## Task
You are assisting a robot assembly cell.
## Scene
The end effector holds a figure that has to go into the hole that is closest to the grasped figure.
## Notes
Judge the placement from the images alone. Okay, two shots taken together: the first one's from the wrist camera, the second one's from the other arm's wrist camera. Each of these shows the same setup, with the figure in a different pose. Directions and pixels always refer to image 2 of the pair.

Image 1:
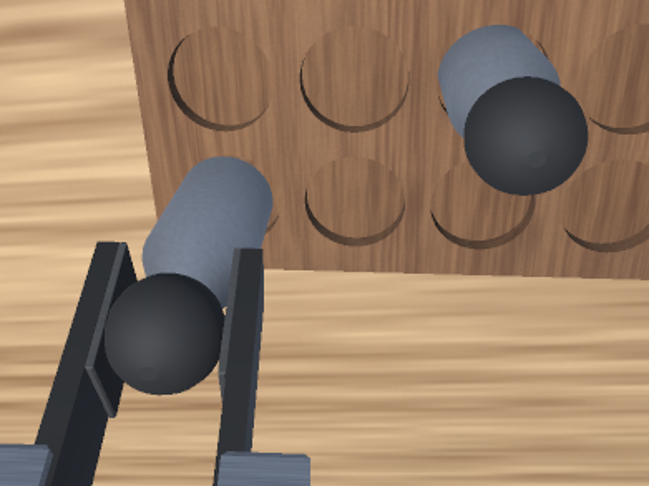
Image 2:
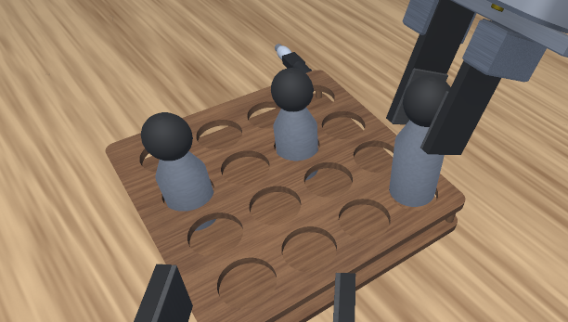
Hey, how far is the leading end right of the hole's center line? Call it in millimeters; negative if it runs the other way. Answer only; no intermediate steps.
-1

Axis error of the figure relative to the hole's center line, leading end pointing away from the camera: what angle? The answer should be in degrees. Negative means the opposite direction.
-1

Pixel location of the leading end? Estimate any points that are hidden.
(412, 190)

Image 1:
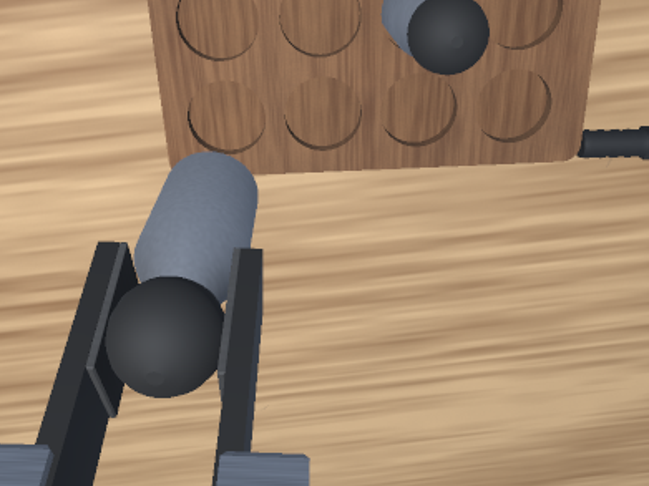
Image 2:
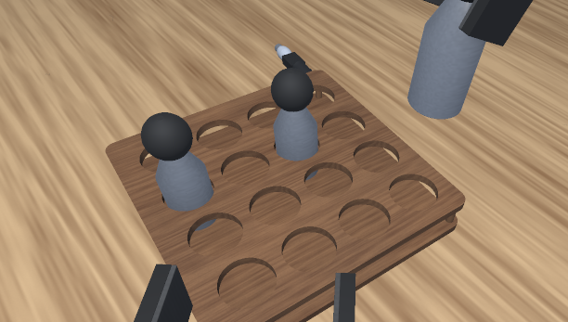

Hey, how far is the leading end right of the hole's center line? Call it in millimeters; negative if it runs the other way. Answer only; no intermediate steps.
1

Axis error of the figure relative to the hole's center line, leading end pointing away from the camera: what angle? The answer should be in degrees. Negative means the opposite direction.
-1

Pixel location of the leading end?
(434, 102)

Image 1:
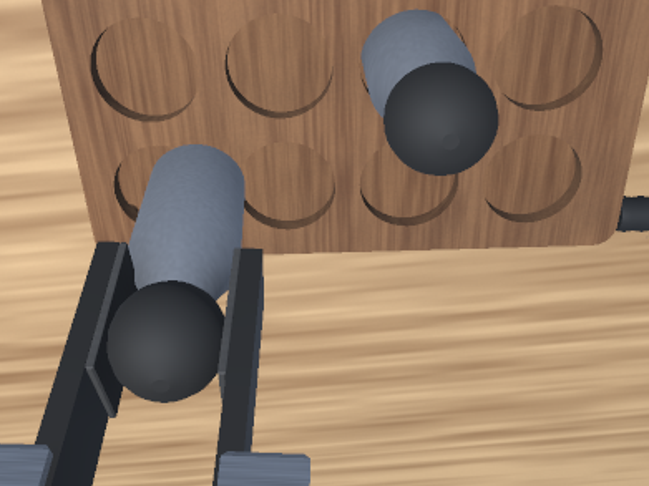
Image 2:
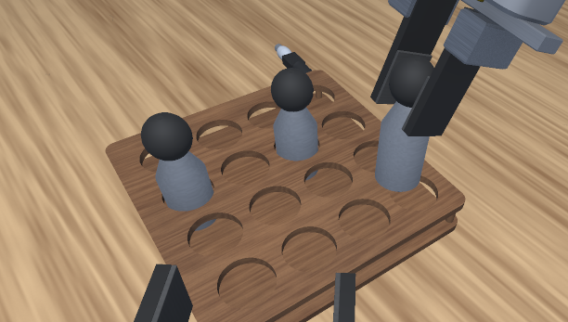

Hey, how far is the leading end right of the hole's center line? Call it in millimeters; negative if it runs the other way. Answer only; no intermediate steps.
-11

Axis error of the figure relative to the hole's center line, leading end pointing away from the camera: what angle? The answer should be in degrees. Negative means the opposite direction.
-5

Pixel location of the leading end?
(397, 177)
